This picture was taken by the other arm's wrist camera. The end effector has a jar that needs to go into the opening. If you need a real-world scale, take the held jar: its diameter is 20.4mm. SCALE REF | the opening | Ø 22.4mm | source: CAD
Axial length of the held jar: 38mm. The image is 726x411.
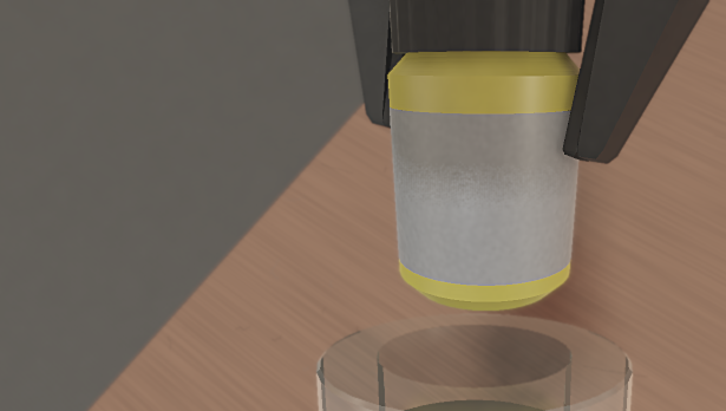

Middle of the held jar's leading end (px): [484, 281]
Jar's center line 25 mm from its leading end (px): [486, 59]
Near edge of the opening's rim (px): [473, 387]
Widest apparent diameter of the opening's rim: 194 px
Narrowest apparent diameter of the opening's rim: 63 px
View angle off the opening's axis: 72°
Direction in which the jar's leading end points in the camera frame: [0.00, 0.92, 0.39]
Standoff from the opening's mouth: 7.3 mm
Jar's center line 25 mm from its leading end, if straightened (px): [485, 65]
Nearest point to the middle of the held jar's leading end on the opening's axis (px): [474, 289]

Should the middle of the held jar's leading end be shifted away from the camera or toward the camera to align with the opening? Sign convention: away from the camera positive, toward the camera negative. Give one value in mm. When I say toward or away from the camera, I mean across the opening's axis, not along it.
-4.6

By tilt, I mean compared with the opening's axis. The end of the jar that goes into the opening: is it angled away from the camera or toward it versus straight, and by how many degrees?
Away from the camera, 12°

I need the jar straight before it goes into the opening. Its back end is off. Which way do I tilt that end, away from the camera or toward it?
Away from the camera.
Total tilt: 12°
